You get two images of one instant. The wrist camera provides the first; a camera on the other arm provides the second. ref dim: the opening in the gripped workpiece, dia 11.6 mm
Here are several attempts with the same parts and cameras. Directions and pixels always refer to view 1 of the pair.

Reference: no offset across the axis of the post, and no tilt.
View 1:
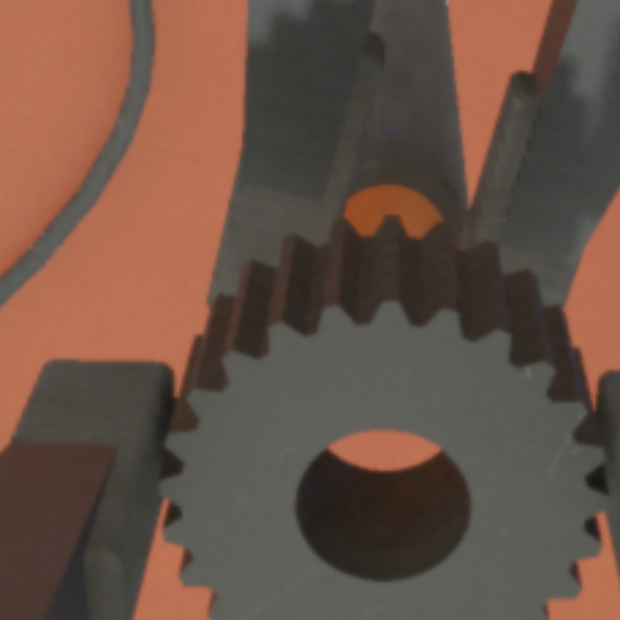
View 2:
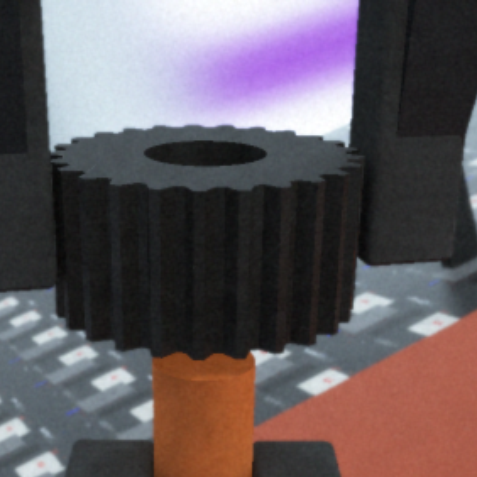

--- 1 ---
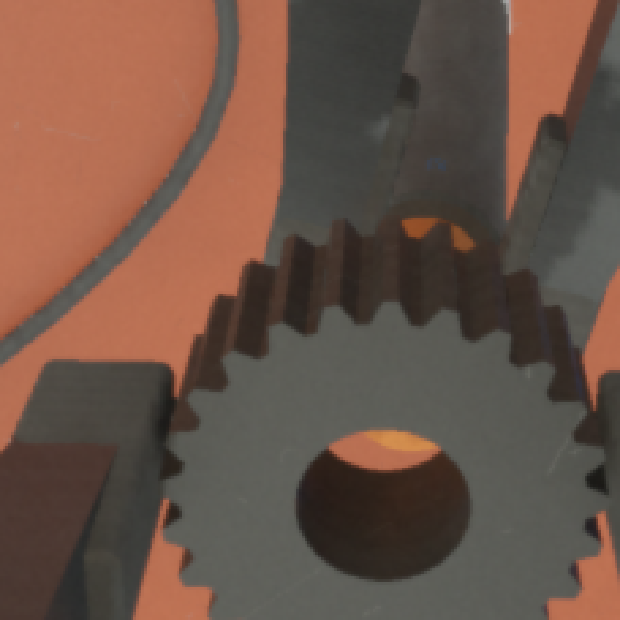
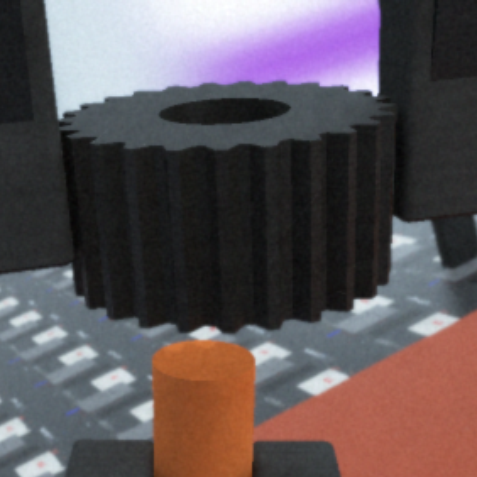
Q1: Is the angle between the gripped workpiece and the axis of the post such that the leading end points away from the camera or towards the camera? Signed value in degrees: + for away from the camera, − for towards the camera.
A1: 1
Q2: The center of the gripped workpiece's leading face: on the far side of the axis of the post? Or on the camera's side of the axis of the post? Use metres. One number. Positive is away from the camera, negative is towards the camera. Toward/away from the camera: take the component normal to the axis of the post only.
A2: -0.0050
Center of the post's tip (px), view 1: [410, 394]

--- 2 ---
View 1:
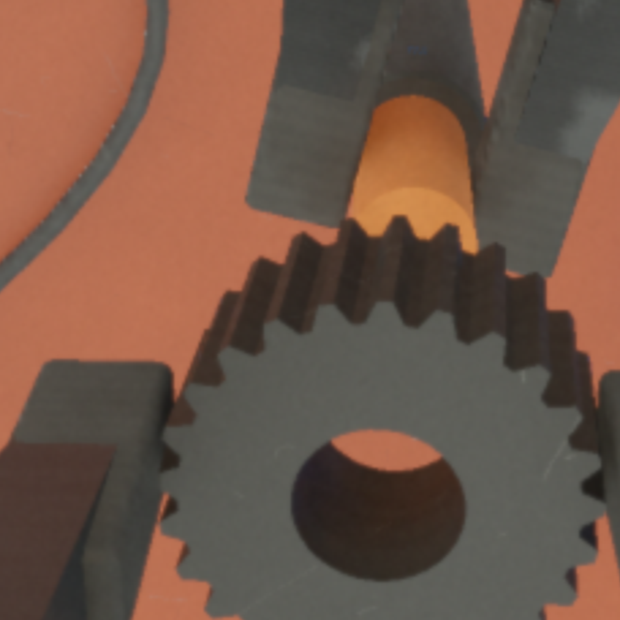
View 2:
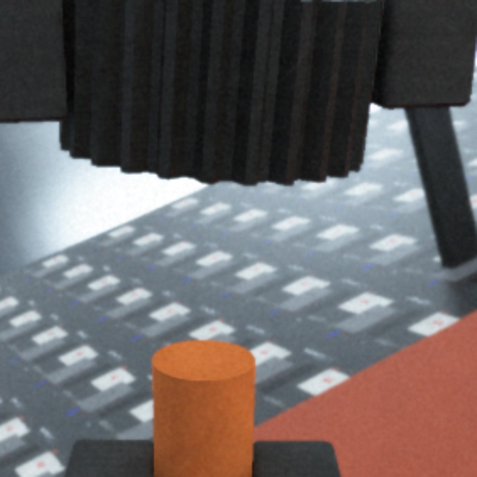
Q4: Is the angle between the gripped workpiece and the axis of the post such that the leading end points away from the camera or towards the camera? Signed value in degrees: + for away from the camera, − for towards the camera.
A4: 0
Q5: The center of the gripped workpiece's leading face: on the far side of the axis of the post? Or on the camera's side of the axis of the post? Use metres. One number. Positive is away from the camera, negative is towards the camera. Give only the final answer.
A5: 0.0040
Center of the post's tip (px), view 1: [413, 247]
